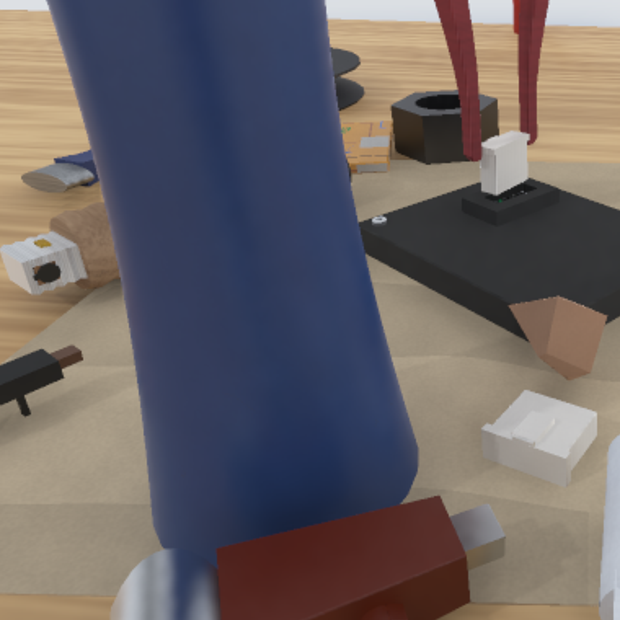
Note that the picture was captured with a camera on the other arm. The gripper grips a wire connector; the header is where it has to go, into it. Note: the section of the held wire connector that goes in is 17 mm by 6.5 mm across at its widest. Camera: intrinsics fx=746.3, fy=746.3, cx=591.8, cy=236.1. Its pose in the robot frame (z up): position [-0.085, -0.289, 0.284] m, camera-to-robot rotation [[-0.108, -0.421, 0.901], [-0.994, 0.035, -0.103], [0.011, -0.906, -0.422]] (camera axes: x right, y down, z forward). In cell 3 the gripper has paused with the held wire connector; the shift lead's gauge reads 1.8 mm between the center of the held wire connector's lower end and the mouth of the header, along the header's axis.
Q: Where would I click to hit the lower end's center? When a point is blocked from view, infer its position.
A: [505, 185]
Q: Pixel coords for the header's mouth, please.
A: [511, 192]
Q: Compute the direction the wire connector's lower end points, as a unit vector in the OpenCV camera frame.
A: [-0.01, 0.91, 0.42]
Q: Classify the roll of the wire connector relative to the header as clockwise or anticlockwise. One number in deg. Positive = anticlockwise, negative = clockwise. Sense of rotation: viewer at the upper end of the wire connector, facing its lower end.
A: 12
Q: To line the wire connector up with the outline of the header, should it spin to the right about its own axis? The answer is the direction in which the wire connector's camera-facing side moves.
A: no
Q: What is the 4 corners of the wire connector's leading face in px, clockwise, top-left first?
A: [480, 191], [512, 175], [528, 179], [497, 195]
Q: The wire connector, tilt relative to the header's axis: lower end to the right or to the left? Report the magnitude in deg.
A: 0 degrees
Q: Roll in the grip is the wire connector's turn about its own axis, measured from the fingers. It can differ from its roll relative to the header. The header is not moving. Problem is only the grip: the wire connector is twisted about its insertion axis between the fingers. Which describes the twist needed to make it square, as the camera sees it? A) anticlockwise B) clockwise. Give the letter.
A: B
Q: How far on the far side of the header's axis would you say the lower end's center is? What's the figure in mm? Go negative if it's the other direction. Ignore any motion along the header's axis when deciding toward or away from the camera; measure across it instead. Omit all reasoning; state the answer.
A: 1.9
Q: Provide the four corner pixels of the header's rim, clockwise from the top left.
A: [483, 197], [523, 183], [538, 188], [497, 203]
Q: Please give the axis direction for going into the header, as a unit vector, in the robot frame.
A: [0.00, 0.00, -1.00]
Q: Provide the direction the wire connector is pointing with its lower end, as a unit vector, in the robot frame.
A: [0.00, 0.00, -1.00]
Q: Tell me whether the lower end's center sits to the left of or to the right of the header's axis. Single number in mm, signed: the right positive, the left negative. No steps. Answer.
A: -1.8
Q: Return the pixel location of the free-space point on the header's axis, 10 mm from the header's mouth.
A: [510, 163]
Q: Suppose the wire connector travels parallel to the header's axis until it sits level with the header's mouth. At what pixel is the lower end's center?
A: [505, 190]
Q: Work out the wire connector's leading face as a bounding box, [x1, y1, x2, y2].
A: [480, 175, 528, 195]
